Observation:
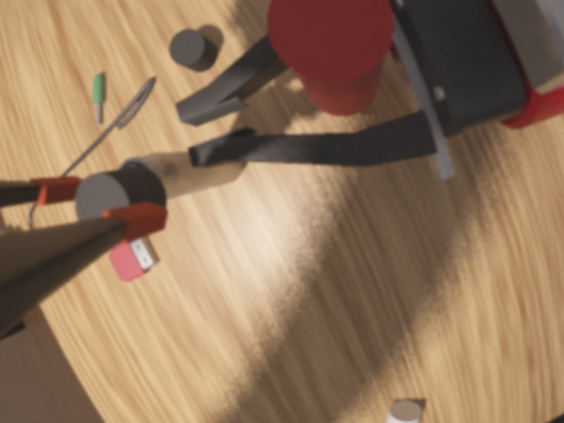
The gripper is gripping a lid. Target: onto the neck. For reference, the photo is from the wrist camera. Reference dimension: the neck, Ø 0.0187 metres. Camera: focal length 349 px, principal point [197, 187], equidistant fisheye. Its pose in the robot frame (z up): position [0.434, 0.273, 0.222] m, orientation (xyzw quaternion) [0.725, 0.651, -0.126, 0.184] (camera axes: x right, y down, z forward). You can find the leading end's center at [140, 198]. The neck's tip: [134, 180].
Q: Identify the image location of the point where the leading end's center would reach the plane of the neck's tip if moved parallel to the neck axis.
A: [142, 197]

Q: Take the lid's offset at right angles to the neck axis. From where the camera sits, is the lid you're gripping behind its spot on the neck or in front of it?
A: In front

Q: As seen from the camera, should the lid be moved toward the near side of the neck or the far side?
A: far

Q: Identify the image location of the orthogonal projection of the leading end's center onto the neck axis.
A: [131, 180]

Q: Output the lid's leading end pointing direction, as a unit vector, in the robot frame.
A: [-0.05, 0.01, -1.00]

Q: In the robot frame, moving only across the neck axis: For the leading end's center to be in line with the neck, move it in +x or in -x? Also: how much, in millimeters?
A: -x, 7.0 mm

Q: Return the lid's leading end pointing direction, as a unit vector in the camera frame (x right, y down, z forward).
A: [0.43, -0.15, 0.89]

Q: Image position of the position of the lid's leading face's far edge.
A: [115, 202]

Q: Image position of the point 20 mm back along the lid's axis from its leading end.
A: [106, 208]

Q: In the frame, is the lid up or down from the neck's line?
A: It's down from the line in the frame.

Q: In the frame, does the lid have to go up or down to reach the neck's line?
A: It has to go up in the frame.

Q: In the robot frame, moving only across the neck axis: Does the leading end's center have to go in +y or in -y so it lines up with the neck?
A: -y

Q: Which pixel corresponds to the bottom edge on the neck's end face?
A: [138, 203]

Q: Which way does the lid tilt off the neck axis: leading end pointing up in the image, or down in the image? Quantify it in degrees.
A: Up, 3°

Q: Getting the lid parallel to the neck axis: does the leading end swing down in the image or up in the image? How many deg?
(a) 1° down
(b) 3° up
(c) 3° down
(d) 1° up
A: c

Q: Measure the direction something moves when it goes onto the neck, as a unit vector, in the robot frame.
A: [0.00, 0.00, -1.00]

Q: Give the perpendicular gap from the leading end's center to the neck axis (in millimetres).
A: 7.5 mm
